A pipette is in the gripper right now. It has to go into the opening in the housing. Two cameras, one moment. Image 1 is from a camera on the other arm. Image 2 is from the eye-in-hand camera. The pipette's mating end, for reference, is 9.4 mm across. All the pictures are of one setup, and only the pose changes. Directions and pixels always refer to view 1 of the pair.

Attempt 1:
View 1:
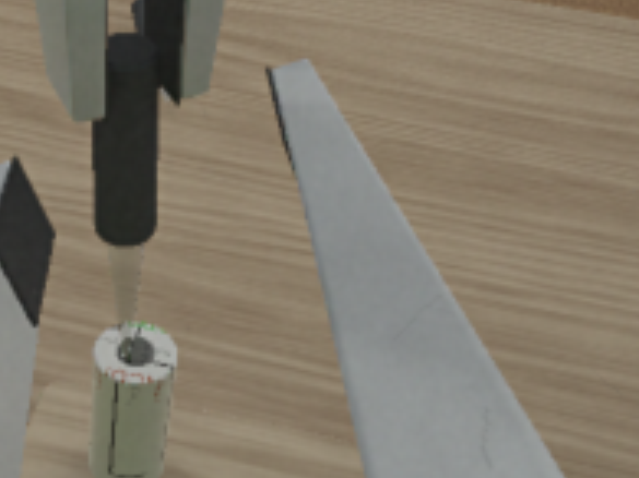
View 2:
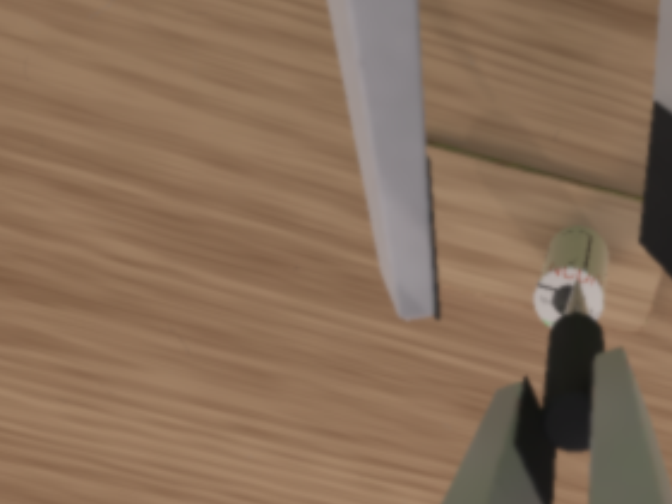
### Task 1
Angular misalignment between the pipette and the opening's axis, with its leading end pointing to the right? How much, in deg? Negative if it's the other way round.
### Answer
3.1

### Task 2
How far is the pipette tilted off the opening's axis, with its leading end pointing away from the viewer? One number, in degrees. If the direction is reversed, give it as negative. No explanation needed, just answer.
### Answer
1.2
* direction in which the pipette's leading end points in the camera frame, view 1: [-0.01, 0.78, 0.62]
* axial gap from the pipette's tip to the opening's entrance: 7.5 mm

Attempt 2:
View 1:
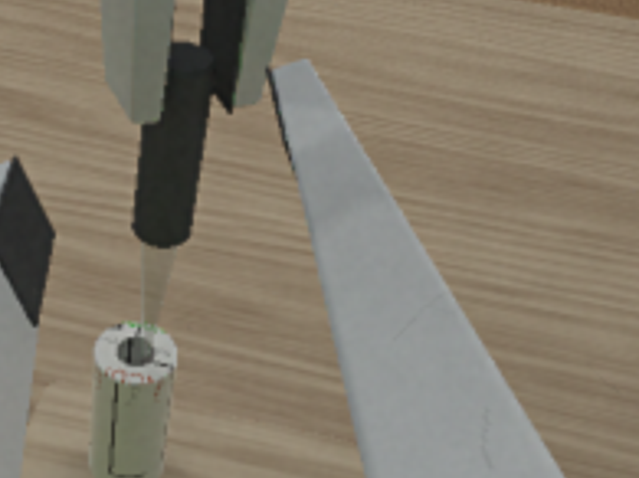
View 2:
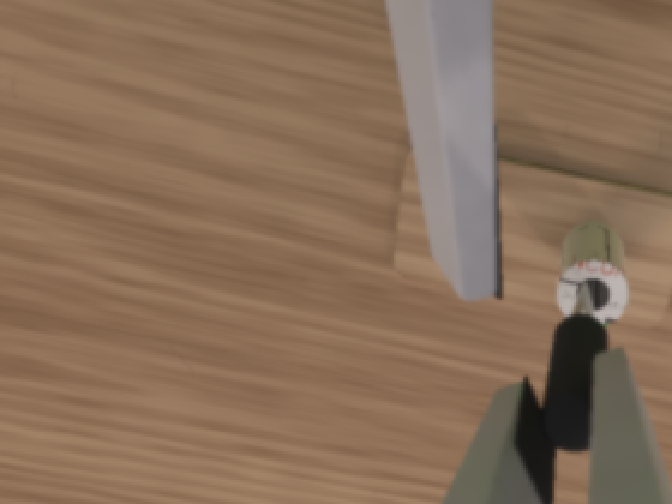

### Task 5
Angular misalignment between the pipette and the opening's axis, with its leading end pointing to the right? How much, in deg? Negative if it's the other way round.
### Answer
-1.1

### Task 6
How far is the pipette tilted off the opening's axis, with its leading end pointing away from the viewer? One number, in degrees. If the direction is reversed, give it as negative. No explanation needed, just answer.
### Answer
0.3
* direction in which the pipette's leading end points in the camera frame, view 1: [-0.09, 0.79, 0.61]
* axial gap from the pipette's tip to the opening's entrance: 3.0 mm
